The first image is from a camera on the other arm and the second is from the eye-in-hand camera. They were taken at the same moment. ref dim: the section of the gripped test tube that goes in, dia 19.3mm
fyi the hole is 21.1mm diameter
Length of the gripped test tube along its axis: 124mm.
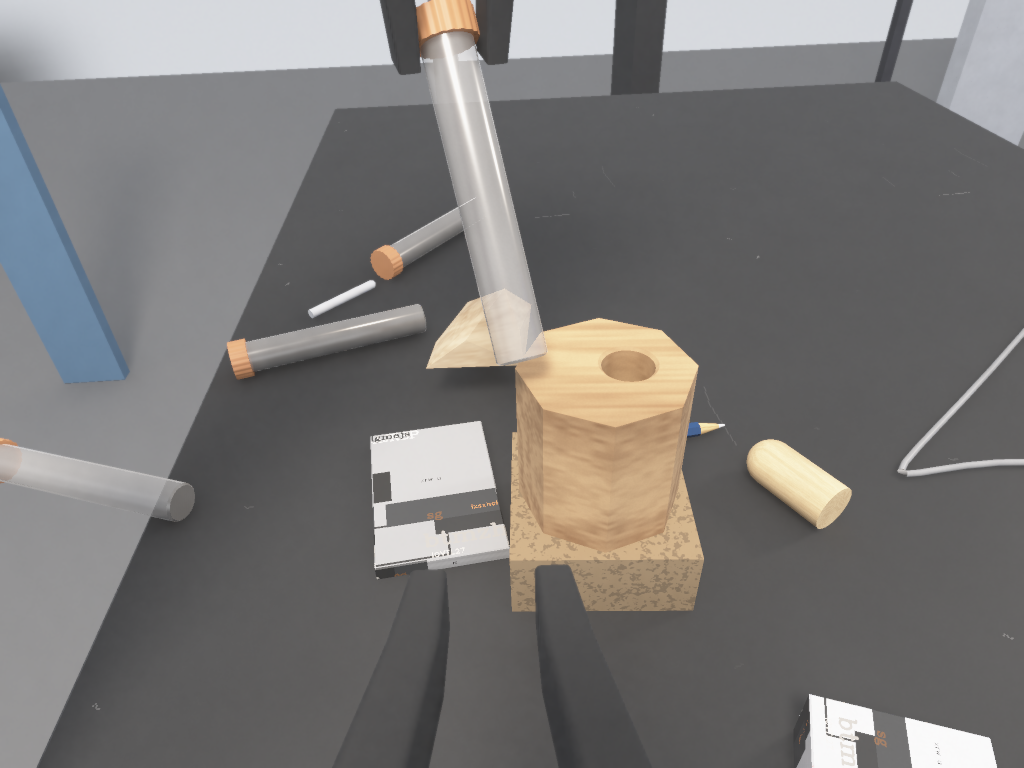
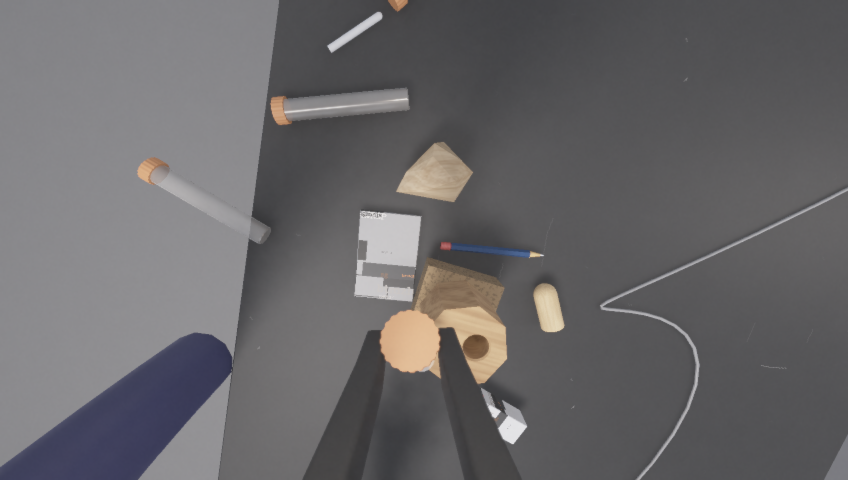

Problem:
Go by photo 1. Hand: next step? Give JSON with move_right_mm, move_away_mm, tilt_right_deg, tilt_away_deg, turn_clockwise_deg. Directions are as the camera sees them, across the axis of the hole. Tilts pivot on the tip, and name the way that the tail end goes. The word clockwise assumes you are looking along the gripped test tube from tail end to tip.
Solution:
{"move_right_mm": 39.7, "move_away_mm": 16.8, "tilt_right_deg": 15, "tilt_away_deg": -30, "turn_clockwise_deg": 0}

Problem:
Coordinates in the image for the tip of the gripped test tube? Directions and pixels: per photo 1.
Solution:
(522, 359)

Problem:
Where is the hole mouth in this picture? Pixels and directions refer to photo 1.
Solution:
(628, 363)

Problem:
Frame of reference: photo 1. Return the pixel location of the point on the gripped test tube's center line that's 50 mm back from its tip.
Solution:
(490, 224)

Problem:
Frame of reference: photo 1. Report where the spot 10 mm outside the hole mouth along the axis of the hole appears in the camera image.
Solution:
(630, 341)

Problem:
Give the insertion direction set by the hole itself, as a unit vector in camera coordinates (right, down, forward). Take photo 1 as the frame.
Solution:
[0.03, 0.79, 0.61]

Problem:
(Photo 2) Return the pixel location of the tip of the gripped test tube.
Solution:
(421, 357)

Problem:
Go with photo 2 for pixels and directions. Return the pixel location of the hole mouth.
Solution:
(476, 347)

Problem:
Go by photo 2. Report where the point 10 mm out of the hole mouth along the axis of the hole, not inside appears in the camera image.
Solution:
(478, 354)

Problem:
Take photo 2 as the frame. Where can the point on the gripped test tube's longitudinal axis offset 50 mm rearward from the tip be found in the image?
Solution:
(418, 352)

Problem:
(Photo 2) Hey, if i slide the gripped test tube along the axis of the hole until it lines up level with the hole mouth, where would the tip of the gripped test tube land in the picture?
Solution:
(421, 349)

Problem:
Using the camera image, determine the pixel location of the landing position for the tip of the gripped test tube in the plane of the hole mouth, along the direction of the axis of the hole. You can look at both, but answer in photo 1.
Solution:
(523, 386)
